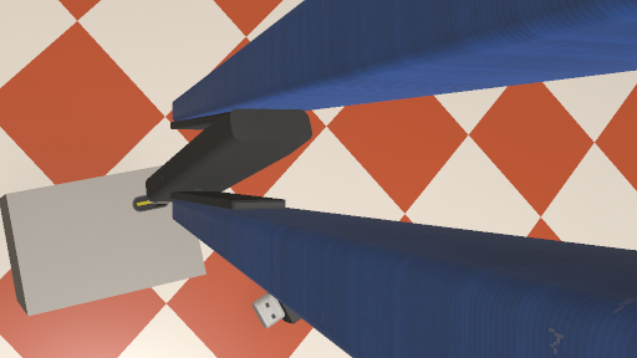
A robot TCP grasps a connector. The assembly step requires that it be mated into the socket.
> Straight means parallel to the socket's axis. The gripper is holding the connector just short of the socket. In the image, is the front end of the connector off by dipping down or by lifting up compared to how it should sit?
down
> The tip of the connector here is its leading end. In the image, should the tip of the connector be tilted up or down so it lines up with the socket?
up
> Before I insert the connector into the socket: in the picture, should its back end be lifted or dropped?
Dropped
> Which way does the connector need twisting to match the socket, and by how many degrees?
Counterclockwise, 9.6°
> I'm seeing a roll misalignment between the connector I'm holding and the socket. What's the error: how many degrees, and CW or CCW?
9.6° CW
